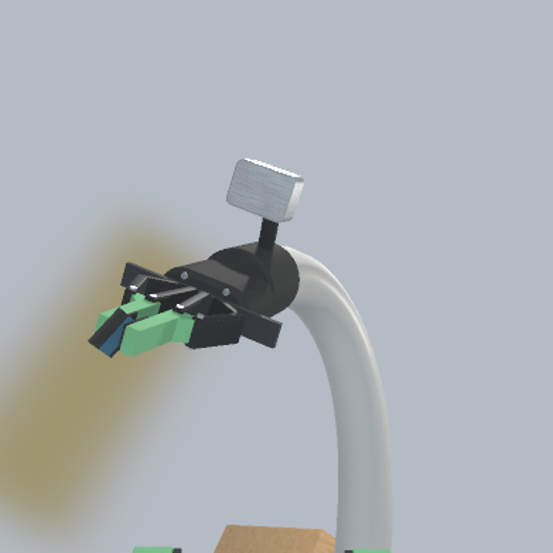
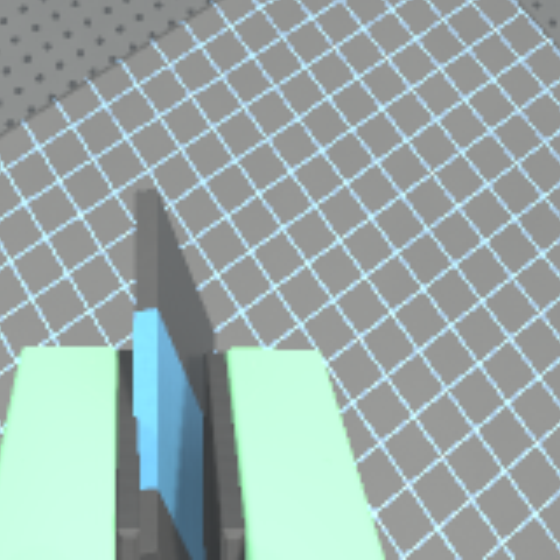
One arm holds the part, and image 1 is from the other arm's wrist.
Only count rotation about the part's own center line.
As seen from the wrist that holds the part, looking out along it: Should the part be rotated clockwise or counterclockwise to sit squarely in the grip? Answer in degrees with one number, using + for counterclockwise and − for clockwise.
-16
